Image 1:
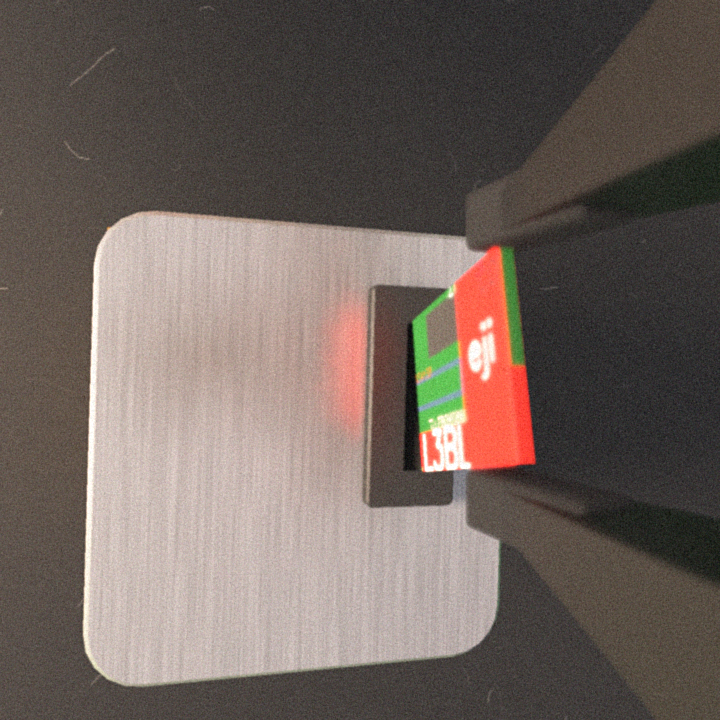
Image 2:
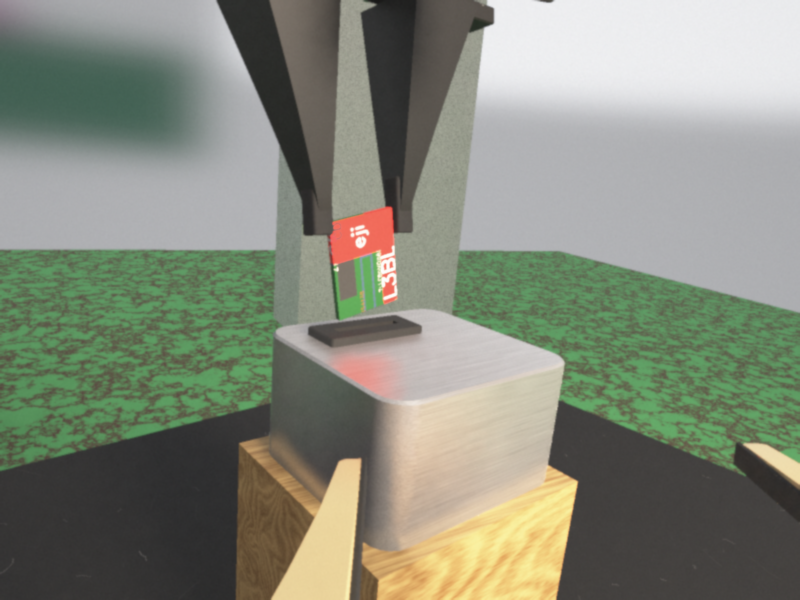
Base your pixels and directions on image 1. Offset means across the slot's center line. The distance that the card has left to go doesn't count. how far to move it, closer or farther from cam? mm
farther, 1 mm

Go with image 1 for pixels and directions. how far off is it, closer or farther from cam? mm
closer, 1 mm

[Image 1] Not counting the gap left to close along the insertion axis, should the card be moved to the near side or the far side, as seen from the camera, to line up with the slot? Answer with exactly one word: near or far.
far

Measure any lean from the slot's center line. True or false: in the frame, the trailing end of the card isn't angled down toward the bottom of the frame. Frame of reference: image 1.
True

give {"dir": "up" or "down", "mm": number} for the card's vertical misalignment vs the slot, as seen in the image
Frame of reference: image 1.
{"dir": "up", "mm": 1}

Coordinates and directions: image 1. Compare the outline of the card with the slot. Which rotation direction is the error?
Counterclockwise

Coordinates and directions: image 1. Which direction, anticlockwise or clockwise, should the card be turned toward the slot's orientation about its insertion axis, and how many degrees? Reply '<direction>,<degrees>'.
clockwise,2

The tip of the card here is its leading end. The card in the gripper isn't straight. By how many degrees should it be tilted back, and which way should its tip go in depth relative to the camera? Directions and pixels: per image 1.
4°, tip toward the camera

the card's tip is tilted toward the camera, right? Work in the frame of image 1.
no

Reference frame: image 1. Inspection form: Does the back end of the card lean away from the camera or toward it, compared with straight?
The back end leans 4° toward the camera.
